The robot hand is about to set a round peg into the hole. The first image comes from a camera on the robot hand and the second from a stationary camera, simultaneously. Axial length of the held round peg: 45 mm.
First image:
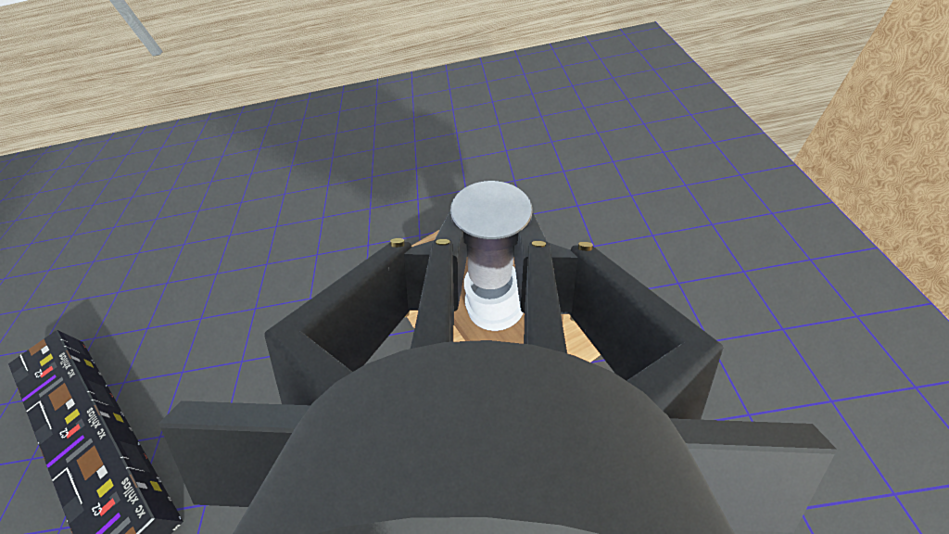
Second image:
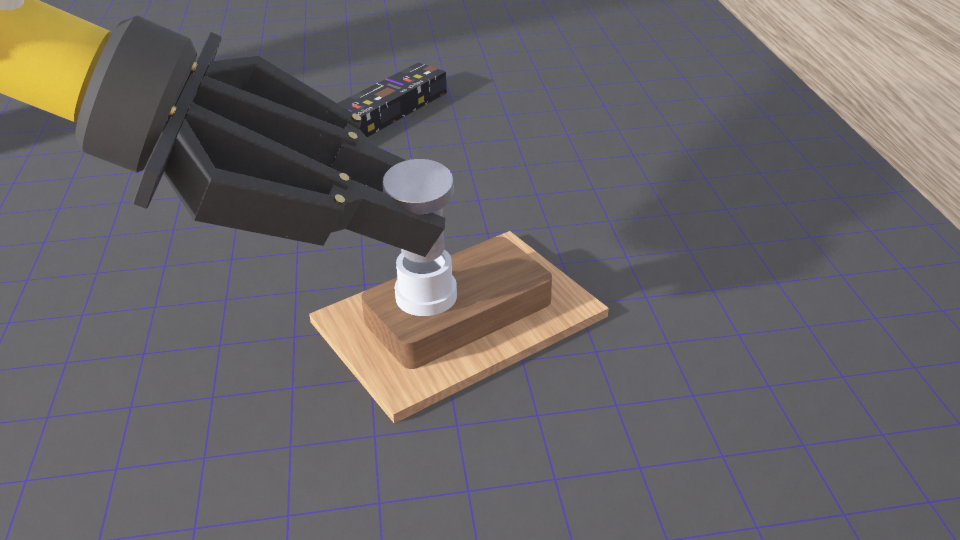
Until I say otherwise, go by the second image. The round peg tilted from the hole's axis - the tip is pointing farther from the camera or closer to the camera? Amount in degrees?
farther, 7°
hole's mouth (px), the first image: [491, 280]
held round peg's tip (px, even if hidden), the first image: [489, 273]
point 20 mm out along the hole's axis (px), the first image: [486, 256]
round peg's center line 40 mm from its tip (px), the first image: [491, 215]
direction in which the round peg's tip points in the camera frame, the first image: [0.02, 0.60, 0.80]
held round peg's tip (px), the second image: [423, 250]
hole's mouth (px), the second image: [423, 261]
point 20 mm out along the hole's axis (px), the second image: [421, 228]
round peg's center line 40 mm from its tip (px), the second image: [418, 187]
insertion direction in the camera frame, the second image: [0.01, 0.80, 0.60]
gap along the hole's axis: 6.6 mm
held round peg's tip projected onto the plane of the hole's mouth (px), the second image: [423, 261]
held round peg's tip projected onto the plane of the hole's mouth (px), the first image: [491, 280]
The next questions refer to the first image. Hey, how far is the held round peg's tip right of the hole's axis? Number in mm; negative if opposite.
0.0
